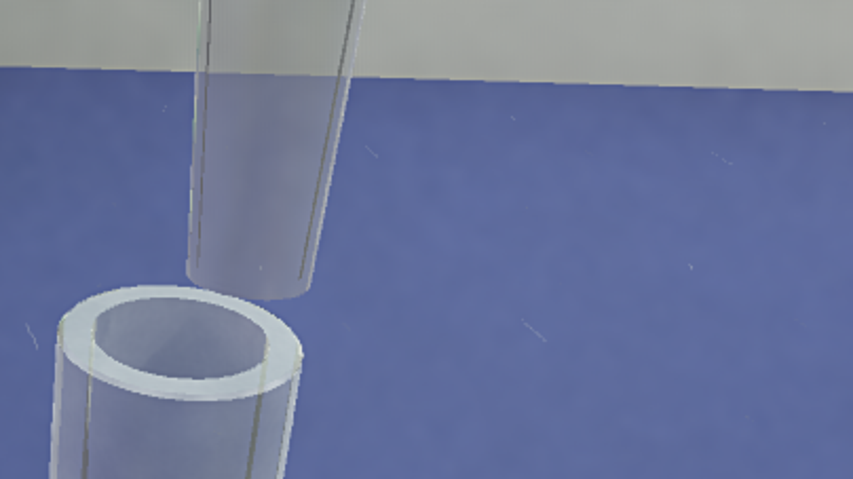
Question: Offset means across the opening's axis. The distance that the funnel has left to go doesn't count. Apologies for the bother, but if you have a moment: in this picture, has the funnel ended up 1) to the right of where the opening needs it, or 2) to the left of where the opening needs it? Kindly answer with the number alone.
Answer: 1
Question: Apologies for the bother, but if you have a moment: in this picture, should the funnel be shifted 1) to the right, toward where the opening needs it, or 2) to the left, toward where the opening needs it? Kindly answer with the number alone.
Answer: 2
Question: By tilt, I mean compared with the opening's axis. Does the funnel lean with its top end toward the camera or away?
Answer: away
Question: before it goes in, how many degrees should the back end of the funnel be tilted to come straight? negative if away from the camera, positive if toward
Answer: +5.1°
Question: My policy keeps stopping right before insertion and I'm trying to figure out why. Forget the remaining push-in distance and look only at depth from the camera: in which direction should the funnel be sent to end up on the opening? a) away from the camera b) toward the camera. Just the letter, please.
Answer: a
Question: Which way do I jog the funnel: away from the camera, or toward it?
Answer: away
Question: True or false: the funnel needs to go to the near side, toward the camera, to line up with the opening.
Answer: False
